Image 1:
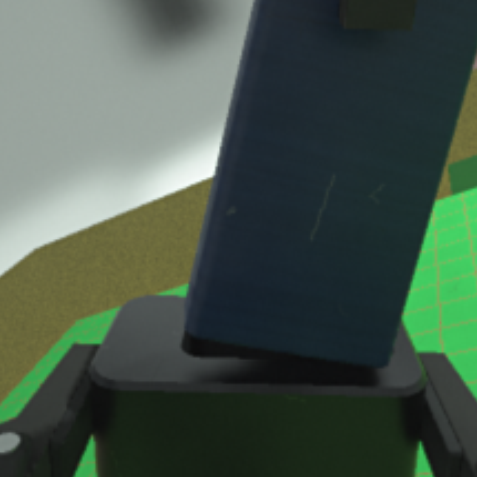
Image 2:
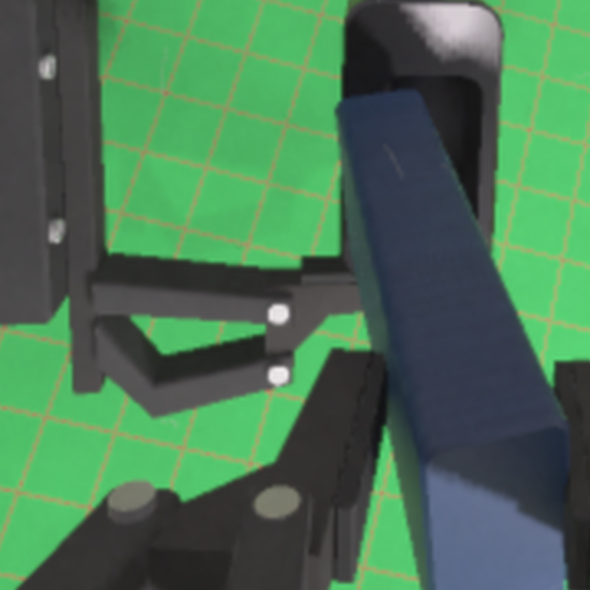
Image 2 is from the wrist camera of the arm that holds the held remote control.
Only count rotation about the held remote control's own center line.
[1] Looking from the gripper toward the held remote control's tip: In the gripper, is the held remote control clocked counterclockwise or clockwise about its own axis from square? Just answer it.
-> counterclockwise
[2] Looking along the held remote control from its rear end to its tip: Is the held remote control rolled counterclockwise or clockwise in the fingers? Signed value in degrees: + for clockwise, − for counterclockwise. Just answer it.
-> -4
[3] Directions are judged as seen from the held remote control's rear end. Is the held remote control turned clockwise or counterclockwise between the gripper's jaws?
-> counterclockwise
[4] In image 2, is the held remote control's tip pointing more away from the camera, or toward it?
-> away
